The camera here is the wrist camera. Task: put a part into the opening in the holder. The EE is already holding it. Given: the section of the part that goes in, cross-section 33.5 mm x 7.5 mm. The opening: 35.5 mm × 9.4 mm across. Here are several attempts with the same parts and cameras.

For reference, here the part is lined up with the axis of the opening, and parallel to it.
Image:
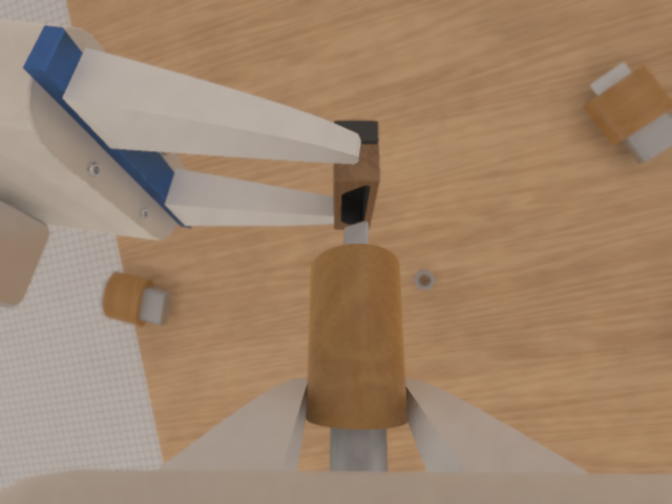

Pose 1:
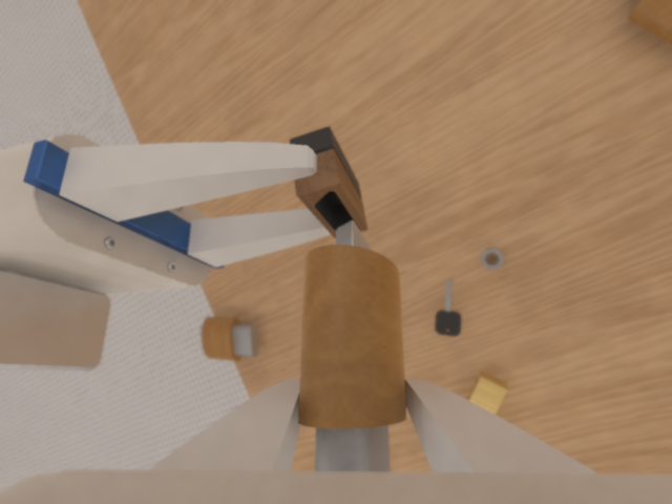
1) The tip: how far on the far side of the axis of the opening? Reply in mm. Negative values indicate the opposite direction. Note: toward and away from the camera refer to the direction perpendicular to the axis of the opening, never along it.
-0.9
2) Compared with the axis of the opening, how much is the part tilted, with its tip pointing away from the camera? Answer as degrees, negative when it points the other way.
-1
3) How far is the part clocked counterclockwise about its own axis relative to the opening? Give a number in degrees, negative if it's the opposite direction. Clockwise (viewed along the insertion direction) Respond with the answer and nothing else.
-1
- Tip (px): [354, 239]
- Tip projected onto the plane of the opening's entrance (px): [349, 212]

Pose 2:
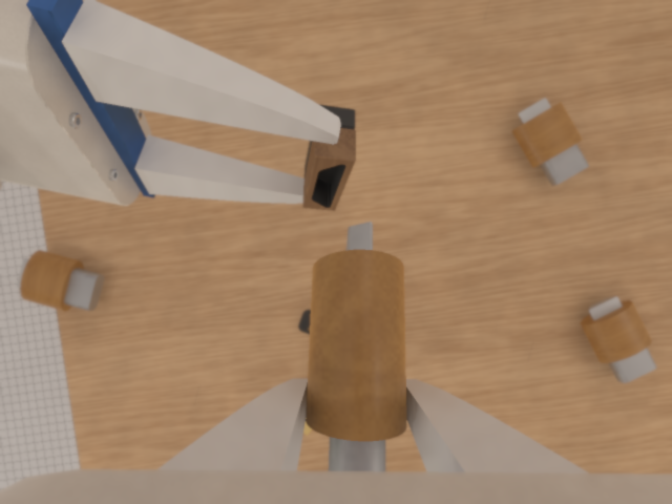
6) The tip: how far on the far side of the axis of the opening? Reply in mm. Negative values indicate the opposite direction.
-12.8
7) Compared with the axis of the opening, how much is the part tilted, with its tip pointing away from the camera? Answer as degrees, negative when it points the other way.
-5
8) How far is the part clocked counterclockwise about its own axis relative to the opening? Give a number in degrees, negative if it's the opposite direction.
10
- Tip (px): [357, 236]
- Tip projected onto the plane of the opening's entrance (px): [357, 170]

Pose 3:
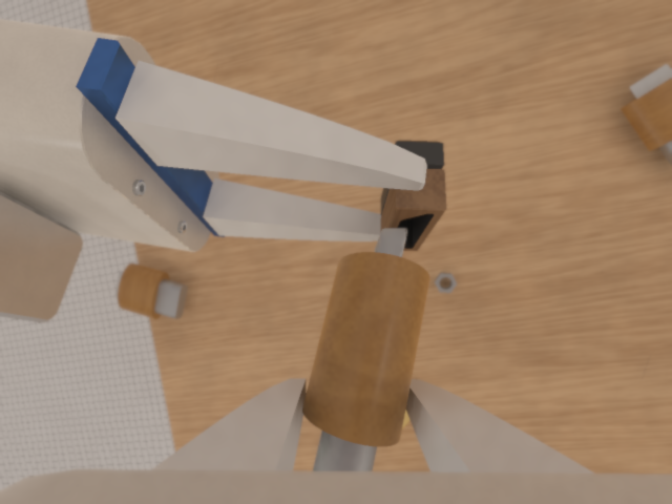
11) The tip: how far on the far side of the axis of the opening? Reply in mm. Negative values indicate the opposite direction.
-1.1
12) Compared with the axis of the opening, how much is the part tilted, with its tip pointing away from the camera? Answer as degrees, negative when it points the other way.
-1
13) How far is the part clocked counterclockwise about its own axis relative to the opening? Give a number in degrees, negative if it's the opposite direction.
0
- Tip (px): [389, 240]
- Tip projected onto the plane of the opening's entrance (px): [389, 232]

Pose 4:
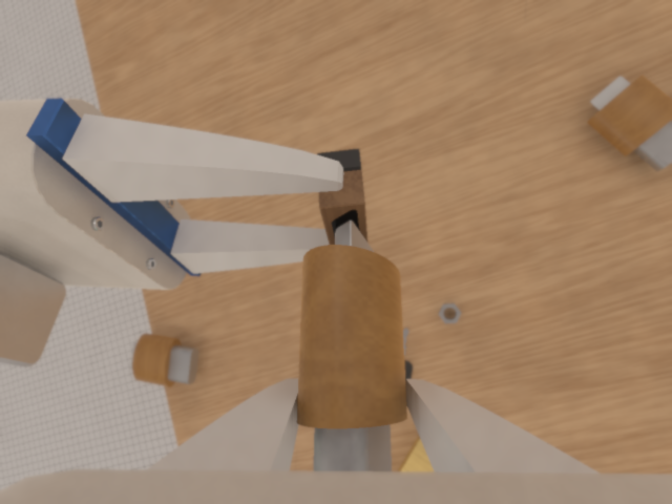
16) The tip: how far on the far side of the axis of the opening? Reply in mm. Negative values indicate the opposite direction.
-3.2
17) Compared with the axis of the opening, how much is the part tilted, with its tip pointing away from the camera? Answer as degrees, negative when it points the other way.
-7
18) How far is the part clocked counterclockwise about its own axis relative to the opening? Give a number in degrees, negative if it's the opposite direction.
12
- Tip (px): [354, 239]
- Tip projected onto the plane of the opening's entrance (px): [353, 231]

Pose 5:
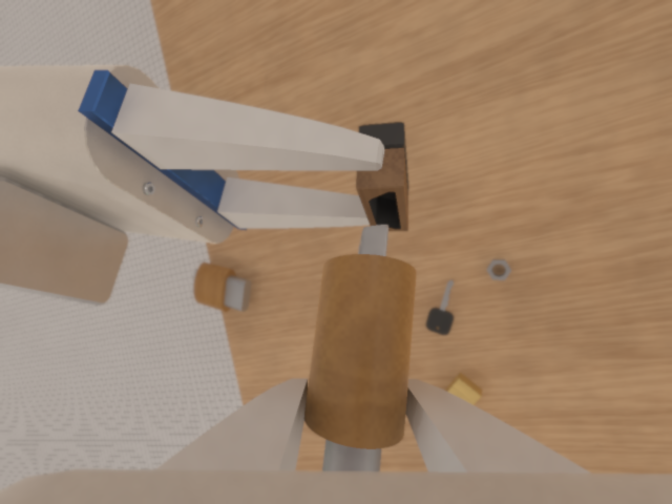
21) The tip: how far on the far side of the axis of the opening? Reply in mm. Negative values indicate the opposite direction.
-5.1
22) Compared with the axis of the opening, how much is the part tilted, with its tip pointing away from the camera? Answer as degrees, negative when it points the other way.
-4
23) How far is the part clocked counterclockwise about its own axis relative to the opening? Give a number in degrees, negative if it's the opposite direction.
-12
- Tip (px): [371, 236]
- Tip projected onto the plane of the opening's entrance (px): [372, 207]

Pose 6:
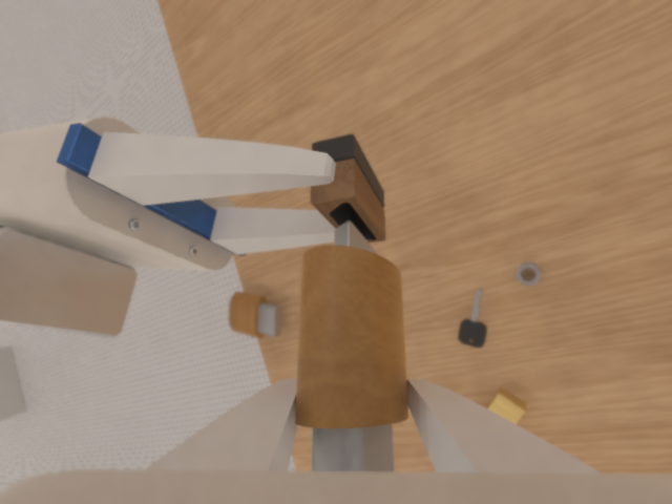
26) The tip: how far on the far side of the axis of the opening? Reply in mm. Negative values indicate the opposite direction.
0.2
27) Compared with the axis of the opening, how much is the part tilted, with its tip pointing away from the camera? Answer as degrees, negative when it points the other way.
0
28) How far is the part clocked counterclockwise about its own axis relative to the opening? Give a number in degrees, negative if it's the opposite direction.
0
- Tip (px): [354, 239]
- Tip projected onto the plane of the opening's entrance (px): [354, 224]

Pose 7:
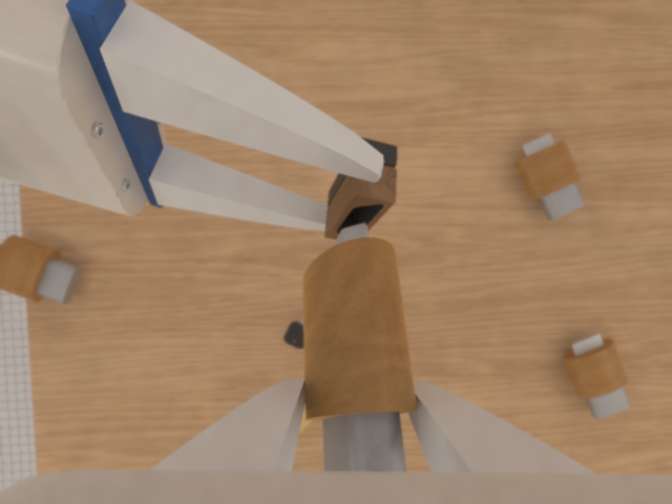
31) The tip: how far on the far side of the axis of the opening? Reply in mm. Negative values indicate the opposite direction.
-1.2
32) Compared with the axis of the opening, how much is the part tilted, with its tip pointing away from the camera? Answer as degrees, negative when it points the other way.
5
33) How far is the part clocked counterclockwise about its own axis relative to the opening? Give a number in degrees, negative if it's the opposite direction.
2
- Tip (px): [344, 243]
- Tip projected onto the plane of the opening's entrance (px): [345, 220]
